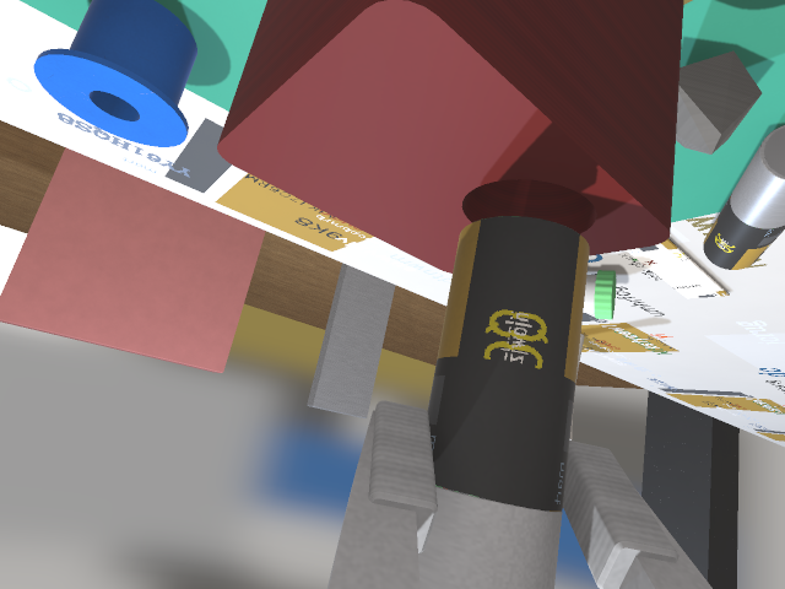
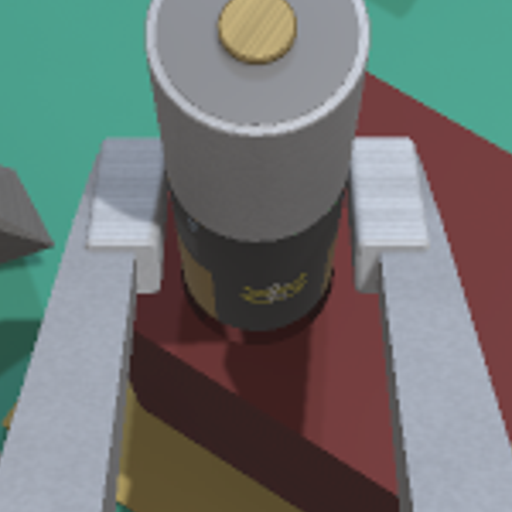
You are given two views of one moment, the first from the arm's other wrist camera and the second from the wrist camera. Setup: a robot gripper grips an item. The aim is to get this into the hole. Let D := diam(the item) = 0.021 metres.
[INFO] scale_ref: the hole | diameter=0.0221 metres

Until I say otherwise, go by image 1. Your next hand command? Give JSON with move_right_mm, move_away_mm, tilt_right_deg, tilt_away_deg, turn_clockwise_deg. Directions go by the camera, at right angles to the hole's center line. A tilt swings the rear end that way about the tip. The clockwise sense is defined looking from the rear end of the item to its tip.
{"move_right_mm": 0.0, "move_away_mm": 0.0, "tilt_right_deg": 0, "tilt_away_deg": 0, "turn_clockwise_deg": 0}
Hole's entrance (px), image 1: (526, 213)
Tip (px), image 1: (522, 243)
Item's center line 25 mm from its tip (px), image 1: (500, 393)
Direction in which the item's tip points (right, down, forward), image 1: [0.20, -0.94, 0.27]
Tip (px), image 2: (257, 259)
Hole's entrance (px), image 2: (257, 270)
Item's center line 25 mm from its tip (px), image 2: (257, 197)
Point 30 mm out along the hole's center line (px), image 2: (257, 199)
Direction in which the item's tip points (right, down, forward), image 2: [0.00, 0.34, 0.94]
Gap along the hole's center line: 0.5 cm
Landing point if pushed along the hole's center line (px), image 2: (257, 270)
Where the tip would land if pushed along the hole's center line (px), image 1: (526, 213)
